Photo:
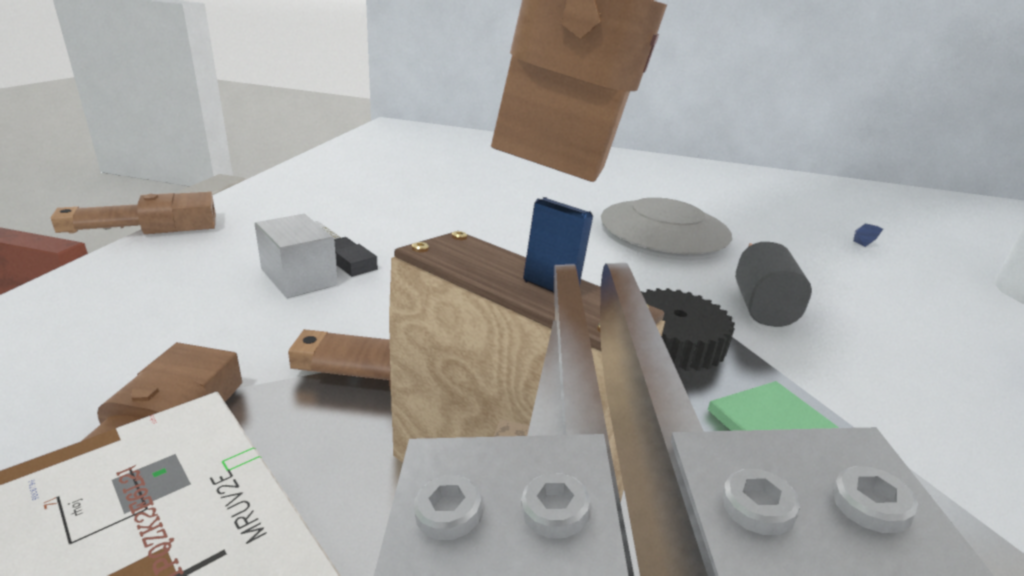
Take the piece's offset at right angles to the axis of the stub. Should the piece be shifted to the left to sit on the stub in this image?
No
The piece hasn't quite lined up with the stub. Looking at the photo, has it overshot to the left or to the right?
It has overshot to the left.
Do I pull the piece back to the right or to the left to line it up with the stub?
right
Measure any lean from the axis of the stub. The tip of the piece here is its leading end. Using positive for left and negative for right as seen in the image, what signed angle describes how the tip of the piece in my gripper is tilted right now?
7.3°
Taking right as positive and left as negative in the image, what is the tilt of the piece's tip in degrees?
-7.3°
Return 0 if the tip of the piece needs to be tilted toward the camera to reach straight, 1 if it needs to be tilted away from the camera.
0
